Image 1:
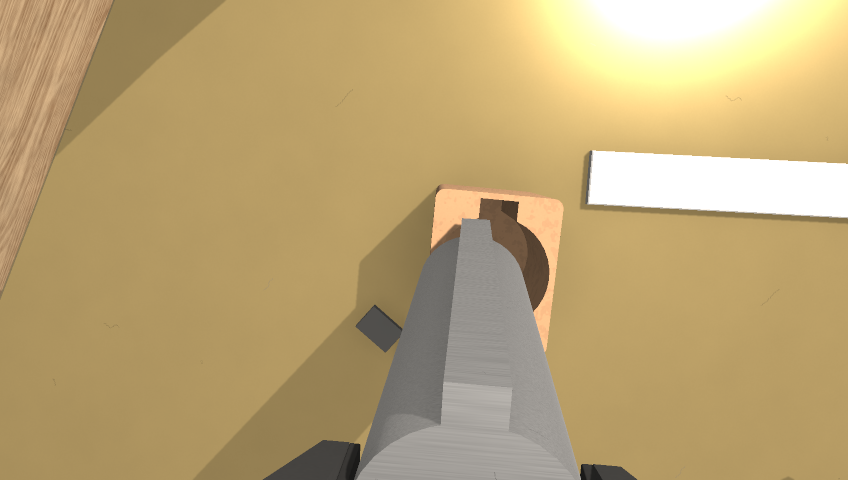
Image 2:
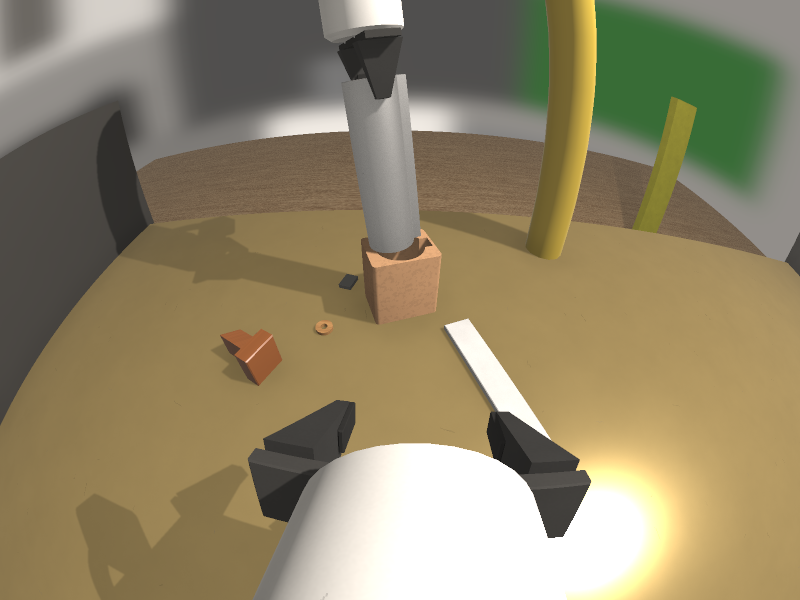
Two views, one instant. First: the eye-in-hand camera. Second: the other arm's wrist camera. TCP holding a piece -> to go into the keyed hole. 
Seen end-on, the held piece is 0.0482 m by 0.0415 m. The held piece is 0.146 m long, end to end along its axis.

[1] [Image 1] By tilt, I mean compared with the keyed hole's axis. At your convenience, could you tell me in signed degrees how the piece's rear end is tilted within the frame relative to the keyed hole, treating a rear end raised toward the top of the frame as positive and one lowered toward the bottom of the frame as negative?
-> -5.4°
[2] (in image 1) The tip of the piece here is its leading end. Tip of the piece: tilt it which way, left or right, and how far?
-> 3.4° to the left
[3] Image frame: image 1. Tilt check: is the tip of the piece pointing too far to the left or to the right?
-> right
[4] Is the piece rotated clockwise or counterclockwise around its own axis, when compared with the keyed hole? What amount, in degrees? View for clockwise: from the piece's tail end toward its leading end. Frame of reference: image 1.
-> 2.2° counterclockwise
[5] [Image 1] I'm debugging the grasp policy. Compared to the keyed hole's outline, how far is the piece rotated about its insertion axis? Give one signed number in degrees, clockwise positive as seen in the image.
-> -2.2°
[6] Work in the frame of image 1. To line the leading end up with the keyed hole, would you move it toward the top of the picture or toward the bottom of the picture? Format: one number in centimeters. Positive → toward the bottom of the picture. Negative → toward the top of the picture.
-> -0.50
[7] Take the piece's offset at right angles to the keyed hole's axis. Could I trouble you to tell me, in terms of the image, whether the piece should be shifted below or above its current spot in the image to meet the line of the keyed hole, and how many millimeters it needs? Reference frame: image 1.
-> Above, 5.0 mm
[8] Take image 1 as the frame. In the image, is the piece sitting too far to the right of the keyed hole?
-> No
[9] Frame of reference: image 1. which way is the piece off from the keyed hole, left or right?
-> left
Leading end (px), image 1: (471, 286)
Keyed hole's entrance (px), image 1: (491, 273)
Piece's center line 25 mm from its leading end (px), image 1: (470, 306)
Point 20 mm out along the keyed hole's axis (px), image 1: (496, 282)
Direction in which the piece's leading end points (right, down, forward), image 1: [0.08, -0.21, 0.97]
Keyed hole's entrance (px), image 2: (399, 246)
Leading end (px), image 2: (391, 240)
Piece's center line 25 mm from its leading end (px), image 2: (388, 216)
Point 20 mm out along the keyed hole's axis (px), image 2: (400, 227)
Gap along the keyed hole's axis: 0.24 cm
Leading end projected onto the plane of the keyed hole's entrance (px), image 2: (391, 243)
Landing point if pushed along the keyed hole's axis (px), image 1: (470, 285)
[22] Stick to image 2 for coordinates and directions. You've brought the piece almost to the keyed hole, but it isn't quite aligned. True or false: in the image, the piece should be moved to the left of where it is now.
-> False
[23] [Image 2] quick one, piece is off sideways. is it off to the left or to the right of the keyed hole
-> to the left
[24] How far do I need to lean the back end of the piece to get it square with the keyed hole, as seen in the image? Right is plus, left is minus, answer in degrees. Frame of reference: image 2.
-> 6.3°
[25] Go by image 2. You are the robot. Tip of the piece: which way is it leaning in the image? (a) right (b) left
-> a
